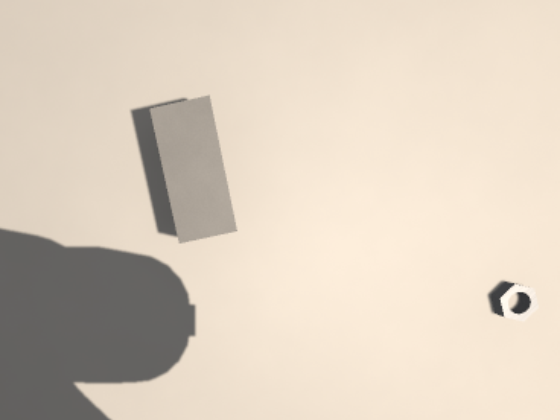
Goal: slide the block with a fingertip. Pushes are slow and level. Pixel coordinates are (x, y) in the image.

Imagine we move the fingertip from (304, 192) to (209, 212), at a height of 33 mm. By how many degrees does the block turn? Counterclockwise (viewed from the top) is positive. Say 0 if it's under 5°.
-30
